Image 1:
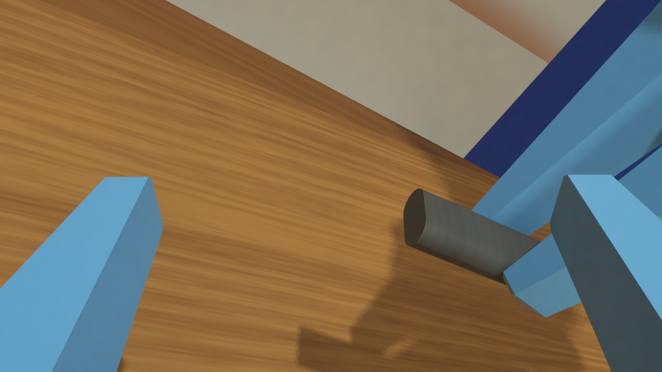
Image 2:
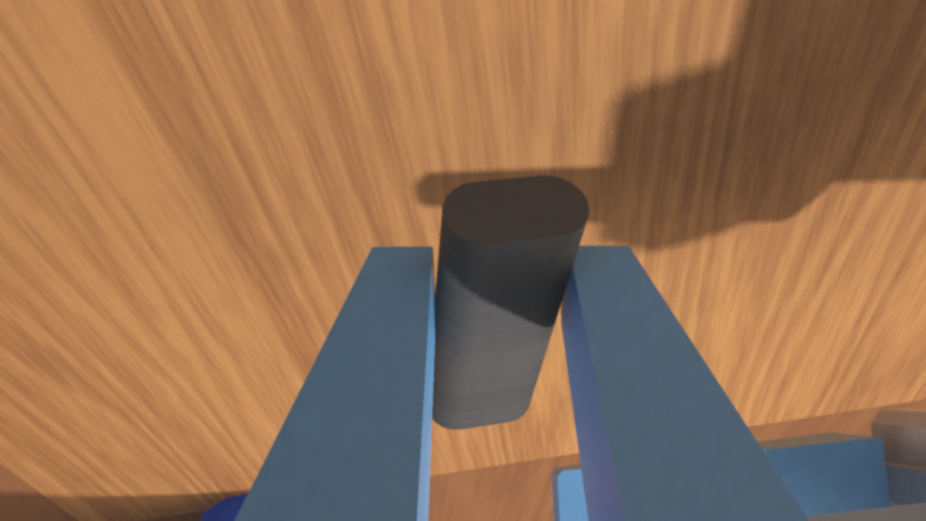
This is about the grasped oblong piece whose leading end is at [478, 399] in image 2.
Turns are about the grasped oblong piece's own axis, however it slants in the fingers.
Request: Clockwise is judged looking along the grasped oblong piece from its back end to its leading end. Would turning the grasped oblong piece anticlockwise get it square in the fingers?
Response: no
